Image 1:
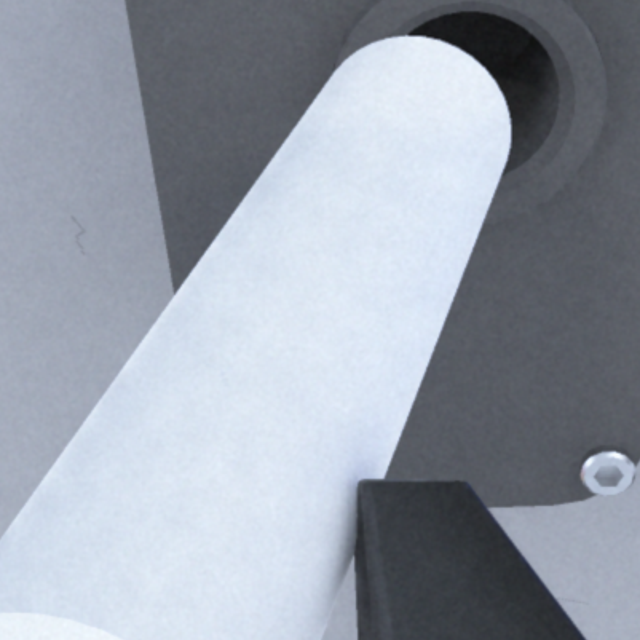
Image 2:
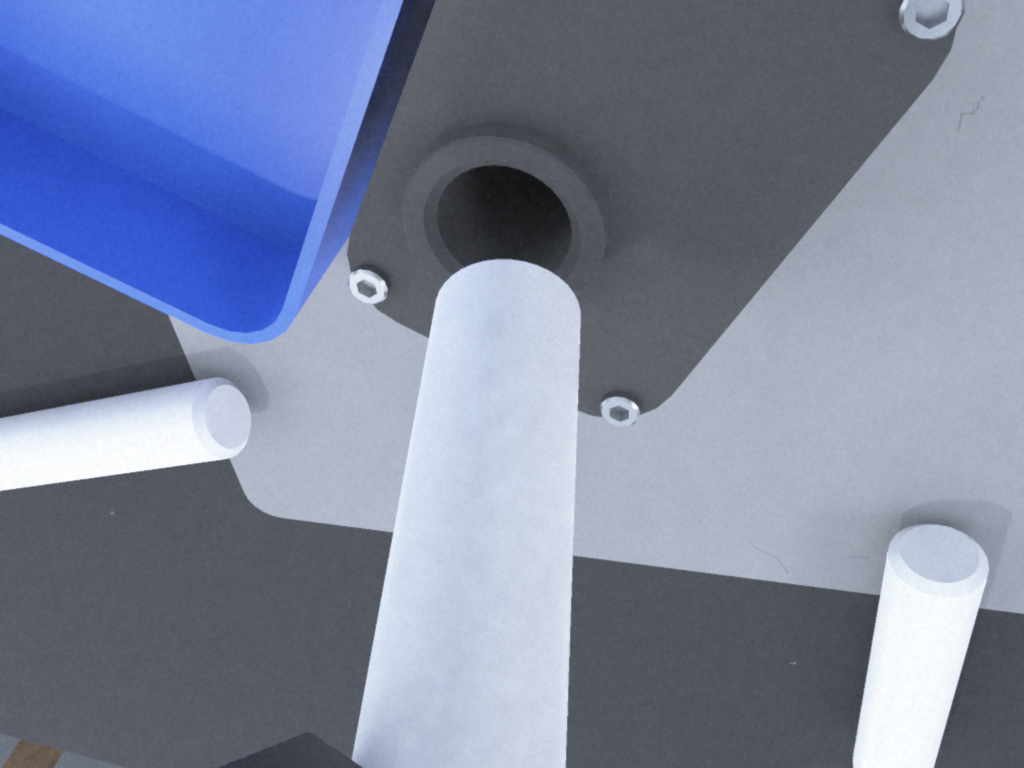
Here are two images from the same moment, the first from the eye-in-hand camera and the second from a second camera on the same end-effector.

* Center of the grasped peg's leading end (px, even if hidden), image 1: (416, 122)
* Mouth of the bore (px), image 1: (466, 105)
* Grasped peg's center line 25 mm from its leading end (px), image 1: (358, 230)
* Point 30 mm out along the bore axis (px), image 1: (474, 231)
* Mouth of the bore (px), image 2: (500, 233)
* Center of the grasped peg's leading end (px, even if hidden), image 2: (508, 304)
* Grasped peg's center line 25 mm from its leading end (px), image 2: (492, 454)
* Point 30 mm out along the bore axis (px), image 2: (436, 376)
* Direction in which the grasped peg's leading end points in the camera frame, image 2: [0.07, -0.74, 0.67]
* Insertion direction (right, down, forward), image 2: [0.24, -0.66, 0.71]
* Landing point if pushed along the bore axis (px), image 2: (526, 262)
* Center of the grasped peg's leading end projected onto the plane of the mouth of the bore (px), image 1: (417, 87)
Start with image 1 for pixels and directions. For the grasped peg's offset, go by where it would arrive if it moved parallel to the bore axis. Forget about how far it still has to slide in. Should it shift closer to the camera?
No
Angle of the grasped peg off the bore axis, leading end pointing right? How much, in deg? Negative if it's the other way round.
11
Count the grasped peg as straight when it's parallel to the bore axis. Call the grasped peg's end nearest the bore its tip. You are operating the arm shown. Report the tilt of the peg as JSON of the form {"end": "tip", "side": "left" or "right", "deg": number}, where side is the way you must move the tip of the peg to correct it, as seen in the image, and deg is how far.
{"end": "tip", "side": "left", "deg": 11}
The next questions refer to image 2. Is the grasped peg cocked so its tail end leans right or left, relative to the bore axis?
Right
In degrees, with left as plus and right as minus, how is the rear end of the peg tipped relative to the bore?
-11°
